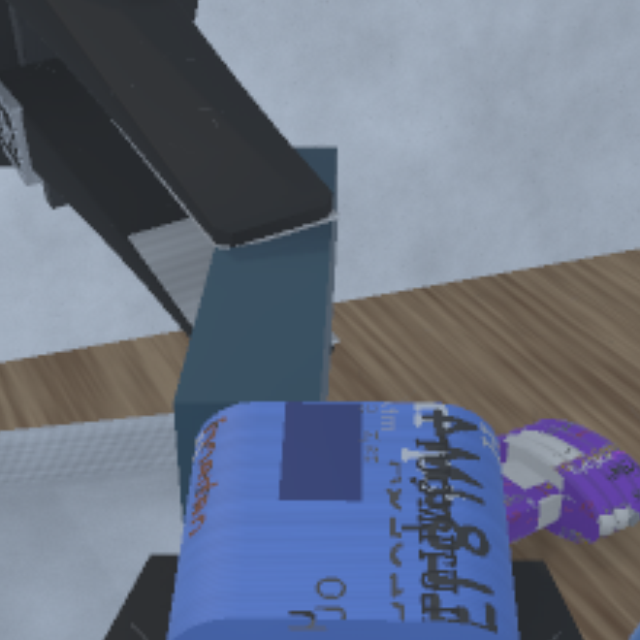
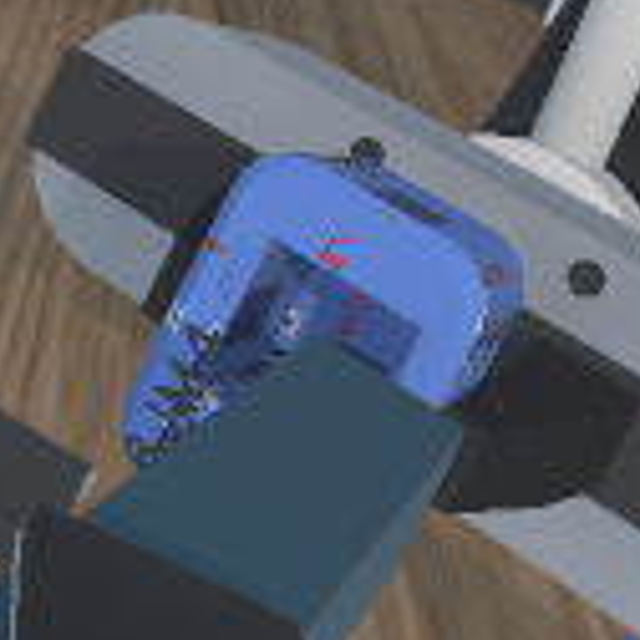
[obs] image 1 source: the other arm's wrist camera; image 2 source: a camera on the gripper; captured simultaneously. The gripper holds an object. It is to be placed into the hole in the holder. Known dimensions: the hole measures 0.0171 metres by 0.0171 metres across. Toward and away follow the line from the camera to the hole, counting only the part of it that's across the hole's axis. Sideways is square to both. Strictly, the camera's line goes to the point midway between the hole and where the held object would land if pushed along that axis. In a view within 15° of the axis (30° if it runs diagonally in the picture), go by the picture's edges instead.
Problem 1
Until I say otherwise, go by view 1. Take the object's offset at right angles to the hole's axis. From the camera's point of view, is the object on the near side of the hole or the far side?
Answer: The far side.
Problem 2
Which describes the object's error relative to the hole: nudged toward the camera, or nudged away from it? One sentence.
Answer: It's nudged away from the camera.
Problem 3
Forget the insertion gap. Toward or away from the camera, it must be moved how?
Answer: Toward the camera
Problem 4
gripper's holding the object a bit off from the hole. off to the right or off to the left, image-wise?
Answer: to the left
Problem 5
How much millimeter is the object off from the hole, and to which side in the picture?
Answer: 10 mm to the left
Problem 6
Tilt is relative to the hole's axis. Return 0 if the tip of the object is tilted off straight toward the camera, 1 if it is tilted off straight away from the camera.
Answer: 0
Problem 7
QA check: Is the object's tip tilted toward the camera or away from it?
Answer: The tip is tilted 12° toward the camera.
